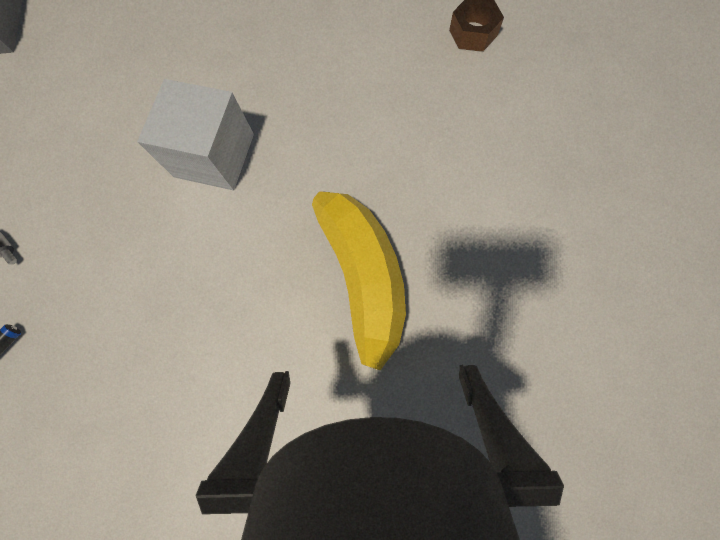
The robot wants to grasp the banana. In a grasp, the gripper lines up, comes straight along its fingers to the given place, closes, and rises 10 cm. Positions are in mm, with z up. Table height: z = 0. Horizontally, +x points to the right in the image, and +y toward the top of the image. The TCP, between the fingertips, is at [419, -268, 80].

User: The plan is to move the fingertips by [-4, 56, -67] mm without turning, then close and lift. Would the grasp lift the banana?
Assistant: Yes

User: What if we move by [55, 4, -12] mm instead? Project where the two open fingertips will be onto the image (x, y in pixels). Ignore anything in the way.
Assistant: [415, 367] and [576, 361]

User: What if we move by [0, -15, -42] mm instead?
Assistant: [305, 405] and [445, 401]

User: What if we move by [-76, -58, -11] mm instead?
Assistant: [115, 514] and [282, 510]

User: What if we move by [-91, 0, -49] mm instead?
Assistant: [146, 376] and [276, 372]

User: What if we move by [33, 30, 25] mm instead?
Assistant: [363, 297] and [554, 289]

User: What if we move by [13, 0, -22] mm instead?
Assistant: [325, 376] and [477, 371]

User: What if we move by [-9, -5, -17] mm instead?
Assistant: [278, 387] and [433, 382]
